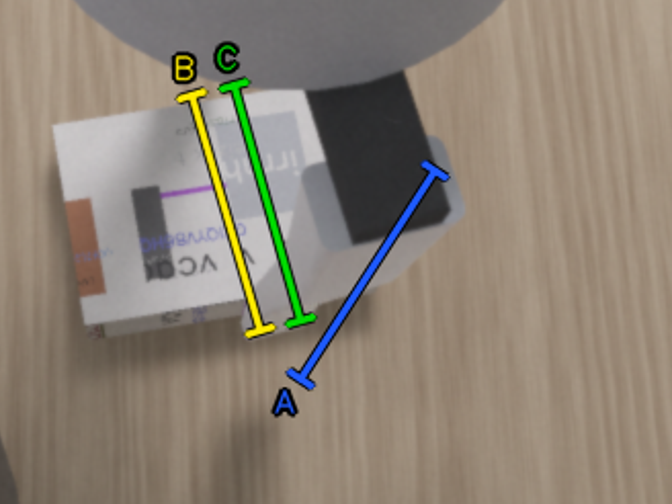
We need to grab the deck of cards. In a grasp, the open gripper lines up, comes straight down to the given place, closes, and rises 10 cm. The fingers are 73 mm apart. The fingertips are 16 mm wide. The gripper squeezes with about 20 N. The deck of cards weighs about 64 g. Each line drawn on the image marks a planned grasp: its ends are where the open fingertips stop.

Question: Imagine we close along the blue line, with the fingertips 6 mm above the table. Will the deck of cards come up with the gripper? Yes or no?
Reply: No
